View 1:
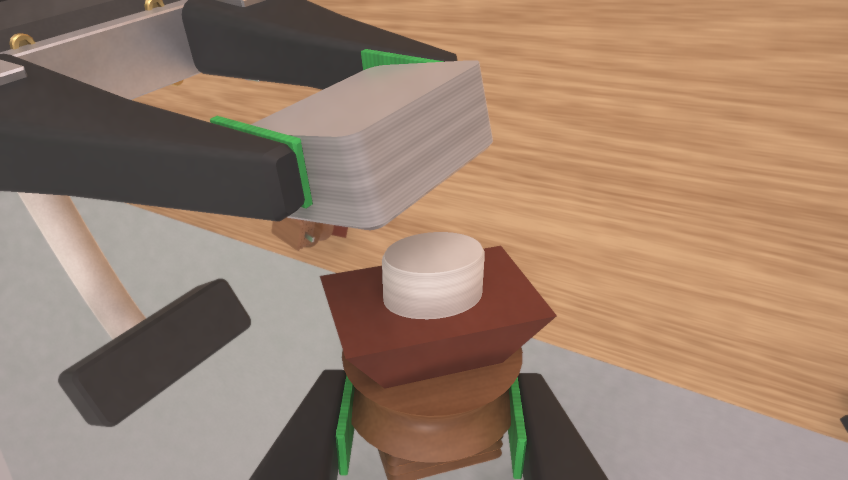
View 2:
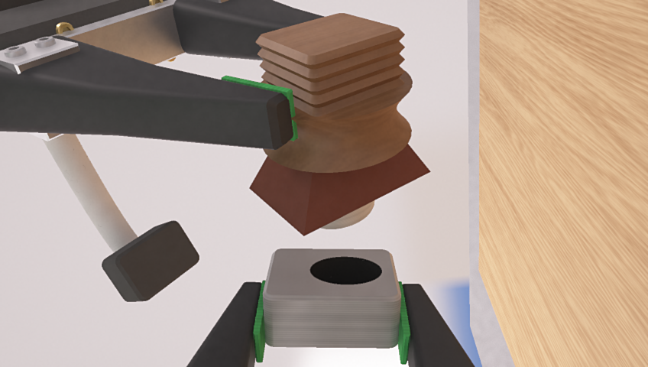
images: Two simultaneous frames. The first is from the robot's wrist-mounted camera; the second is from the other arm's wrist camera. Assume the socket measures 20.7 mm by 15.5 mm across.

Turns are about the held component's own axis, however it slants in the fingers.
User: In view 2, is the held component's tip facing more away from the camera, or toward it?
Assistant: away
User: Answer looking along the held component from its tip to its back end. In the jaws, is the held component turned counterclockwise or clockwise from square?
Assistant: counterclockwise
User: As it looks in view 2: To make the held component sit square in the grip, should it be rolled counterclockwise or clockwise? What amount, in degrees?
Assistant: counterclockwise, 19°
